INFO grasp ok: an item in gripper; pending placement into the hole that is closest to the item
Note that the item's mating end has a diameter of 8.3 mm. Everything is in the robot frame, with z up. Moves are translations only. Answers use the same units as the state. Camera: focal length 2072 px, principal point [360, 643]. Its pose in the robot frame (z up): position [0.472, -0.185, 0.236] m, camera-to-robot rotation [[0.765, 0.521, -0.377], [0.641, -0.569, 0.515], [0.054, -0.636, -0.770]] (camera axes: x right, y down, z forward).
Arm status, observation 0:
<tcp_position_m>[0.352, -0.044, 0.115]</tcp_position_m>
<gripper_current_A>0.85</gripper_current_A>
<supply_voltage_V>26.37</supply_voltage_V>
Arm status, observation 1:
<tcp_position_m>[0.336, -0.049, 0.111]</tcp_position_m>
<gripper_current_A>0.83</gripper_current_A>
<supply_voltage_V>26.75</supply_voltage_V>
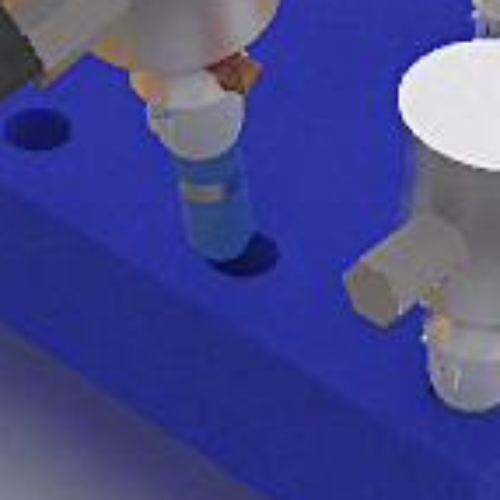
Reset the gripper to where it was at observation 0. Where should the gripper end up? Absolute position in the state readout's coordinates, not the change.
[0.352, -0.044, 0.115]

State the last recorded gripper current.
0.83 A
